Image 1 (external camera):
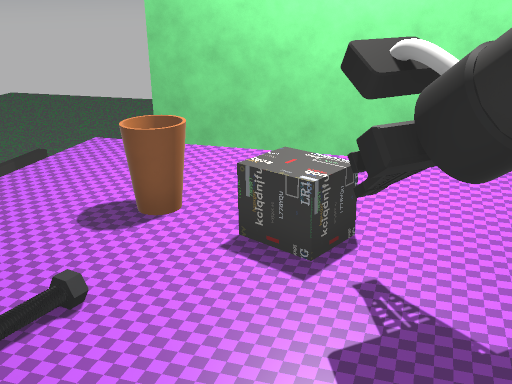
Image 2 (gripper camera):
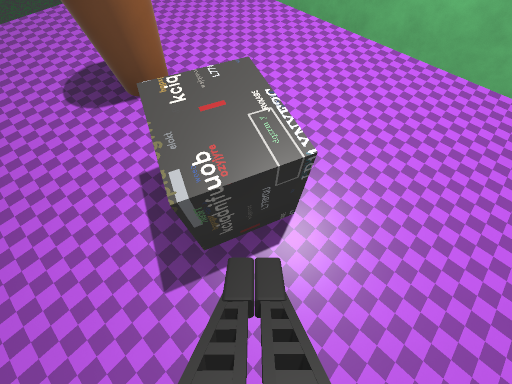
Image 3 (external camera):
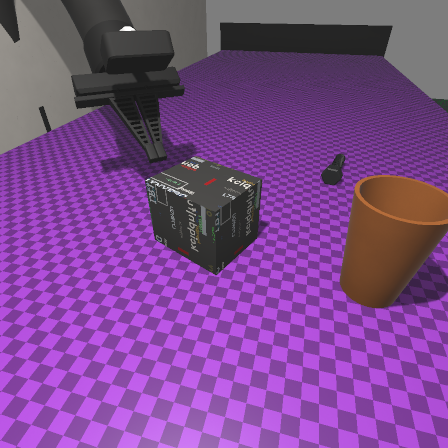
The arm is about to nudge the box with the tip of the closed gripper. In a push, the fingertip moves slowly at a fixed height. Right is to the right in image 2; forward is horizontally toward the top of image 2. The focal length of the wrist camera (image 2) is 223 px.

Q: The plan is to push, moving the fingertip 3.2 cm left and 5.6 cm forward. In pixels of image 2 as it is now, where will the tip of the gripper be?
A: (192, 154)

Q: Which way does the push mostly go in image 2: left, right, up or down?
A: up

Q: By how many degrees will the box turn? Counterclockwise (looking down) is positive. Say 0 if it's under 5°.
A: -21
